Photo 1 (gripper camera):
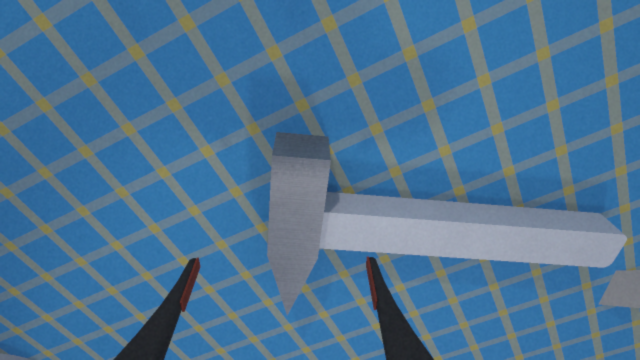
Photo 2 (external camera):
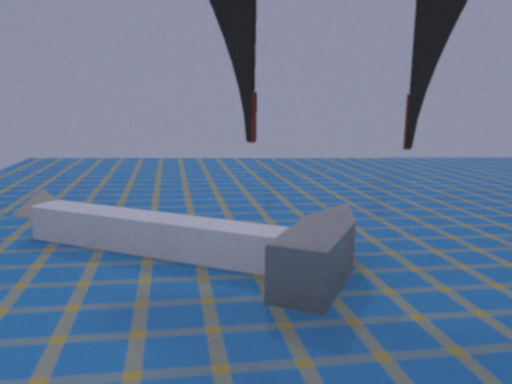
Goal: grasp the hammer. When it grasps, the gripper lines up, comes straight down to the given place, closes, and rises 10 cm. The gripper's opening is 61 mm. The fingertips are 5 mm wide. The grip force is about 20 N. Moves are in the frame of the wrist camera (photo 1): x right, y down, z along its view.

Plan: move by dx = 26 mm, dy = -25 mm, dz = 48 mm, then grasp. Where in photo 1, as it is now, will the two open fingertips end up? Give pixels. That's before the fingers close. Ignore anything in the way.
(283, 190) and (407, 190)

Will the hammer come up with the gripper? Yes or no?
No

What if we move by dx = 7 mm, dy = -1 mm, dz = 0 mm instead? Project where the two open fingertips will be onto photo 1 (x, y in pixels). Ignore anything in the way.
(219, 258) and (385, 257)

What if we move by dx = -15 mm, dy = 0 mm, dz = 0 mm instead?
(157, 262) and (324, 261)
